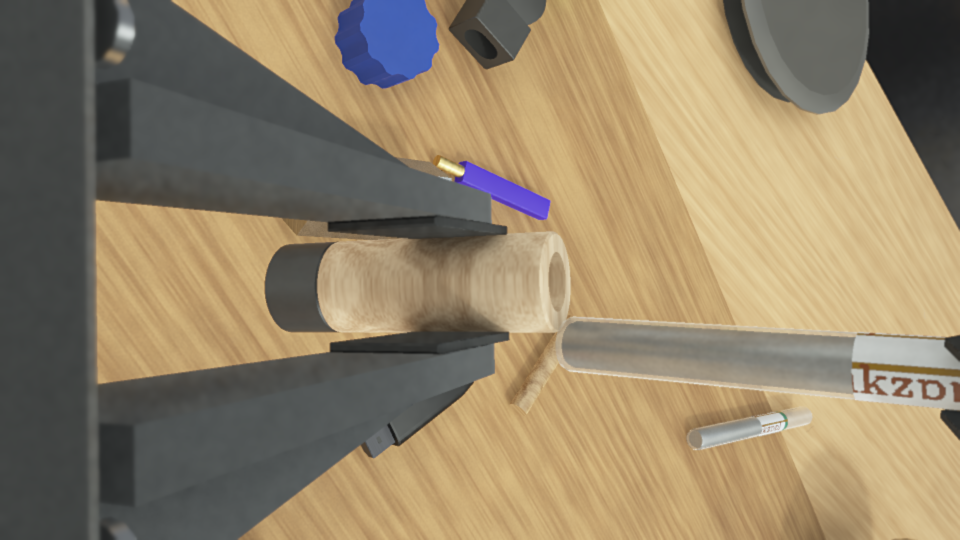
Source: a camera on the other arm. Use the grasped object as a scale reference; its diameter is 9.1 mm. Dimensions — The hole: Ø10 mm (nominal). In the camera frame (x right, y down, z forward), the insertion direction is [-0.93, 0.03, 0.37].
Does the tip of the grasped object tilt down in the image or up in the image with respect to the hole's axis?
Up

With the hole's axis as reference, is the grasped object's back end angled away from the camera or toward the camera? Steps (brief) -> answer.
If it were straight, the grasped object would be seen about 74° from end-on
It's seen about 61° from end-on
Its back end leans 74 - 61 = 13° toward the camera, so its tip points away from the camera
=> Toward

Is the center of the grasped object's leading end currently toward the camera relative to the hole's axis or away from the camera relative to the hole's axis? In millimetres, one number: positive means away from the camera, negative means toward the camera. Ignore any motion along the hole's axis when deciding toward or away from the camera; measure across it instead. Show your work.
Tip at (567,343), hole at (557,281)
Gap along the axis ≈ 1.1 mm
Pushed straight in, it lands at (561,343)
Its miss has a component of 3.2 px away from the camera
Scale that way ≈ 1.71 px/mm
Offset = 3.2 / 1.71 = 1.9 mm
=> 1.9

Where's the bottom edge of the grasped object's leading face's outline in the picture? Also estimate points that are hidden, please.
(566,368)

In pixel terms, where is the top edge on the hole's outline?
(556,251)

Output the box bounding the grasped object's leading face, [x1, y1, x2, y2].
[555, 319, 579, 368]

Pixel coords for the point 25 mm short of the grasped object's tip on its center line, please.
(714,354)

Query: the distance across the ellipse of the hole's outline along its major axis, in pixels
60

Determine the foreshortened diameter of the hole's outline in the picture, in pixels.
17

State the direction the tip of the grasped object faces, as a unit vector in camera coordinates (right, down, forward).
[-0.82, -0.01, 0.57]

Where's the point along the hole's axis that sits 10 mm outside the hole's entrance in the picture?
(616,280)

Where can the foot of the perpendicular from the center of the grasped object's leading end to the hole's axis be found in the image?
(563,281)

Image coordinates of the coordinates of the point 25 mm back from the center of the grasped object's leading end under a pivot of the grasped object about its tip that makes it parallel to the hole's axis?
(722,344)

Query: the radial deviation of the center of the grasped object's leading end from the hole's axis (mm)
10.5
